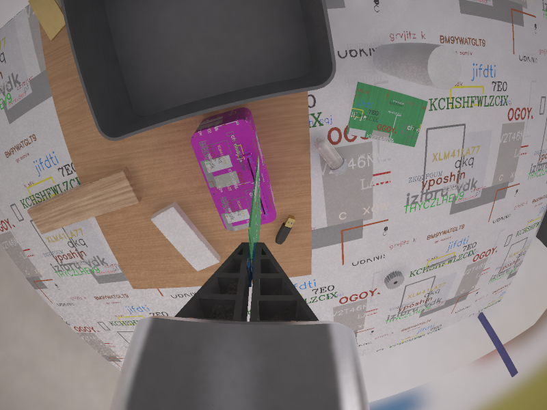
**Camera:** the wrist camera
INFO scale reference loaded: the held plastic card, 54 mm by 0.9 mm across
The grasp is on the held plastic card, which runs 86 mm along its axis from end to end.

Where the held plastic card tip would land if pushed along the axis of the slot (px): (258, 179)
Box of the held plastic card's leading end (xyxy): [257, 156, 260, 215]
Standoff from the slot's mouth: 14.2 mm

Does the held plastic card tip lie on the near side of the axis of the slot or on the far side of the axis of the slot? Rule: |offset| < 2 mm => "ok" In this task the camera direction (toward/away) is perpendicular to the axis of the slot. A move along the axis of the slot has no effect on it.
Near side

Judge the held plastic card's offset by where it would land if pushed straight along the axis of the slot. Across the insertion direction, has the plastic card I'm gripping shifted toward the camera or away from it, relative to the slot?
It has shifted toward the camera.

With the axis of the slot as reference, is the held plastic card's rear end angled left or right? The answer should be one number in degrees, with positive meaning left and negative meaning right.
+5

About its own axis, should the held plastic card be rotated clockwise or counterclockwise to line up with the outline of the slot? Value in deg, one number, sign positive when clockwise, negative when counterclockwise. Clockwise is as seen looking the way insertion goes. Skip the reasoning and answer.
-13
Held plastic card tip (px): (259, 187)
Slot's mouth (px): (256, 187)
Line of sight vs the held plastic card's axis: 29°
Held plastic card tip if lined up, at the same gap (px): (257, 196)
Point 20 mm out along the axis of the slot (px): (257, 200)
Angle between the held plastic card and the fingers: 0°

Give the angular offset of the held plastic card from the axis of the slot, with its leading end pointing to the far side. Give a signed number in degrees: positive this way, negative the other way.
-1
